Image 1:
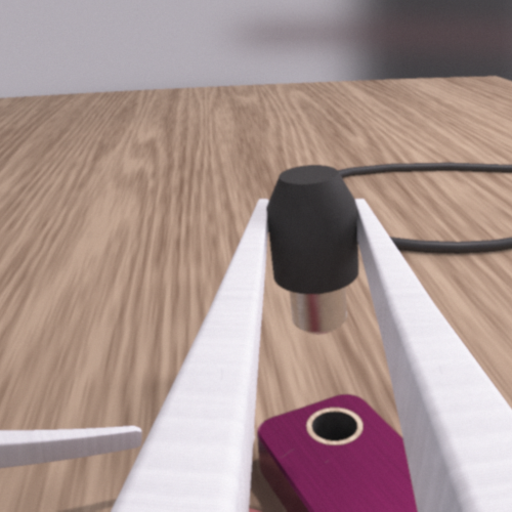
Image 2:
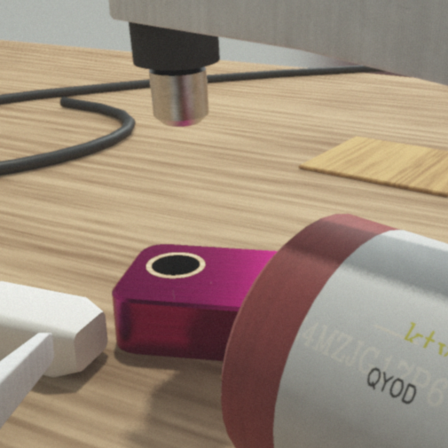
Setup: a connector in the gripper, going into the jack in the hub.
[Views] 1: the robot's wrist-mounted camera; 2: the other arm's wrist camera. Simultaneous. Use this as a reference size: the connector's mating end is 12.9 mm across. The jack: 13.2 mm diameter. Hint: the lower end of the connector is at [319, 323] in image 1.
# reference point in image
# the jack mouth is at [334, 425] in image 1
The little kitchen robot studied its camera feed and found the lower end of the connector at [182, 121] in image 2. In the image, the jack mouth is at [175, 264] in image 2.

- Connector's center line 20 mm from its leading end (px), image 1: [314, 249]
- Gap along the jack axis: 41.8 mm
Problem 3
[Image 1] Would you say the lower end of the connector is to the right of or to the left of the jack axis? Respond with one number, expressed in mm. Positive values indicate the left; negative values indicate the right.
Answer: 4.4
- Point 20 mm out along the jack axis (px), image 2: [172, 195]
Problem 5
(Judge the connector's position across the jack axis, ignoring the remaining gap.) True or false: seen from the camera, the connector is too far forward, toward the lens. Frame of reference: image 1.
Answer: True
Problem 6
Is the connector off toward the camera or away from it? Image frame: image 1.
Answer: toward
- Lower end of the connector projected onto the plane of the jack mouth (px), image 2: [188, 280]
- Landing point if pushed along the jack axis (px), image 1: [318, 446]
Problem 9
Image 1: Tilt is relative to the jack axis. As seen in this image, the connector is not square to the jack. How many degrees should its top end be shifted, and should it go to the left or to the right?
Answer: 4 degrees, to the right
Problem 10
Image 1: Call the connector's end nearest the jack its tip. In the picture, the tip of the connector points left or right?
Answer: right
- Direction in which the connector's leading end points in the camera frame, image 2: [0.02, 0.89, 0.45]
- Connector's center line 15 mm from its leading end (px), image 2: [176, 56]
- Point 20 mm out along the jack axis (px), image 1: [336, 372]
